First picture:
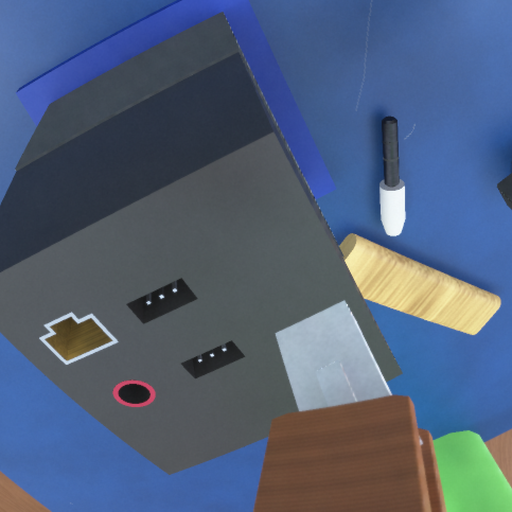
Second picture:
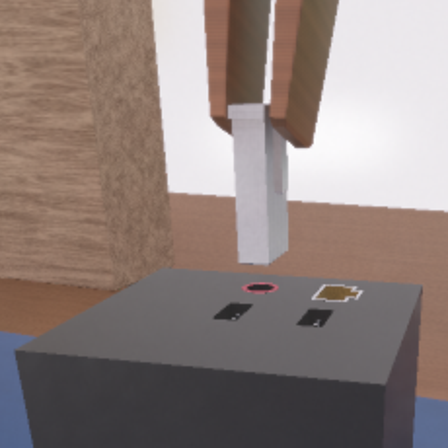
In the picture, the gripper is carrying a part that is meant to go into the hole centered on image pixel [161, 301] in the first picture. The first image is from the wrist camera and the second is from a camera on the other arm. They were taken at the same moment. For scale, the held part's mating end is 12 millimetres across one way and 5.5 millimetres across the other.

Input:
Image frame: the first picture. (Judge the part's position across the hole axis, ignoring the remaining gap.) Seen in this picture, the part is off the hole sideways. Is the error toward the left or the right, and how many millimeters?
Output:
Toward the right, 25.2 mm

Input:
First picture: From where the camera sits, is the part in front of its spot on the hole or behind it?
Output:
in front
